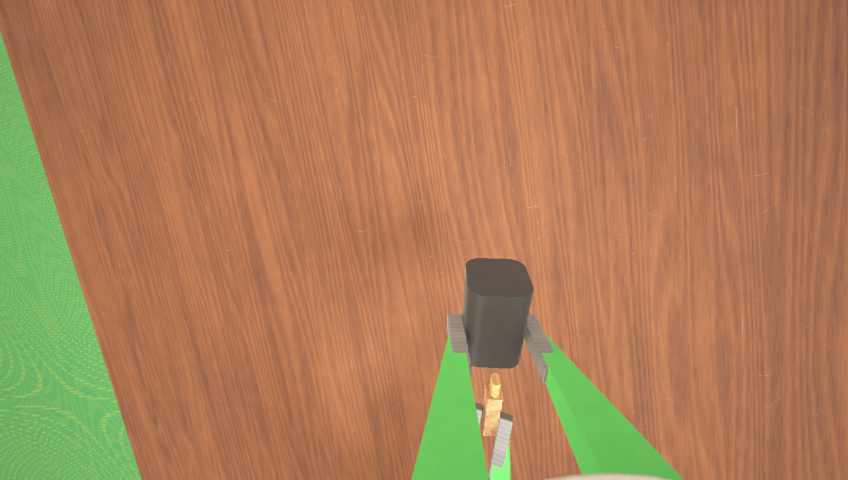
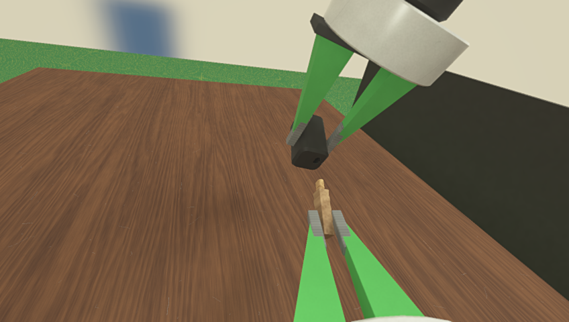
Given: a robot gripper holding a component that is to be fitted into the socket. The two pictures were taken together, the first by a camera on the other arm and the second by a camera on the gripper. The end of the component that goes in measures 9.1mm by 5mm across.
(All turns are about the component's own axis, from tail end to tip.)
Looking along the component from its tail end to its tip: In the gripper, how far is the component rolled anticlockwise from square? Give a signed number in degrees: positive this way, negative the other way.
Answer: -19

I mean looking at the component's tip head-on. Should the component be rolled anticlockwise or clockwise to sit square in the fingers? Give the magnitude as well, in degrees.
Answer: 19° clockwise

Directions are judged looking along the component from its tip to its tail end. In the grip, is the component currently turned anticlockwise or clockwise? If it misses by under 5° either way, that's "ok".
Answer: Anticlockwise
